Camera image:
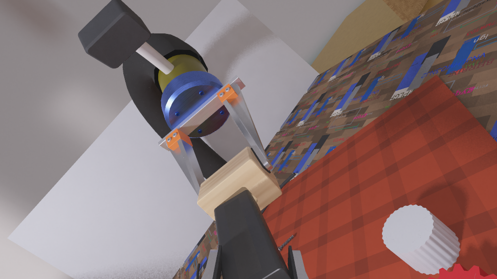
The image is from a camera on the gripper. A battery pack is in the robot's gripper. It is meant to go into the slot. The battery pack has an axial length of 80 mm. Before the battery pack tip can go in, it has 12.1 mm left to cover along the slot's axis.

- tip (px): (236, 208)
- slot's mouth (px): (236, 205)
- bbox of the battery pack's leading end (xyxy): [212, 188, 259, 227]
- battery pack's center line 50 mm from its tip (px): (249, 253)
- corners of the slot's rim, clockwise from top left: (214, 208), (244, 185), (259, 201), (229, 224)
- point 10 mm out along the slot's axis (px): (237, 212)
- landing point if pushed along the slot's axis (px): (235, 199)

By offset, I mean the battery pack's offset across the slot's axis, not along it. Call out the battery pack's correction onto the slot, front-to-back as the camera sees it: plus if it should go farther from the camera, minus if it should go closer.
+5 mm

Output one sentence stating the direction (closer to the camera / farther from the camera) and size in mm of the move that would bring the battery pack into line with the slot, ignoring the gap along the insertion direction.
Move it 5 mm farther from the camera.

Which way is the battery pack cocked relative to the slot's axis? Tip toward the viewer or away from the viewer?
away

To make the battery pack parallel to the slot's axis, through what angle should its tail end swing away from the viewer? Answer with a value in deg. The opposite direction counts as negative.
2.1

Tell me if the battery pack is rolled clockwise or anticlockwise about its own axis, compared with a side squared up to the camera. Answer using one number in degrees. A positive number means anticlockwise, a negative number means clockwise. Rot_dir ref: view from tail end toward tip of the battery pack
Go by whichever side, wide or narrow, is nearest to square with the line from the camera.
14.9

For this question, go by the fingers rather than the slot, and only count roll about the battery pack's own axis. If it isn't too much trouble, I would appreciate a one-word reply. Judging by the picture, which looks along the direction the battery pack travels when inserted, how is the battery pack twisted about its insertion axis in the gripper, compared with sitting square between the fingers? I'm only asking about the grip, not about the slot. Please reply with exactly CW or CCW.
CCW

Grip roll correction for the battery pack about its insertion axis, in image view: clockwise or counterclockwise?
clockwise

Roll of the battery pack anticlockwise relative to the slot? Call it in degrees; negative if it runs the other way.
-10.8
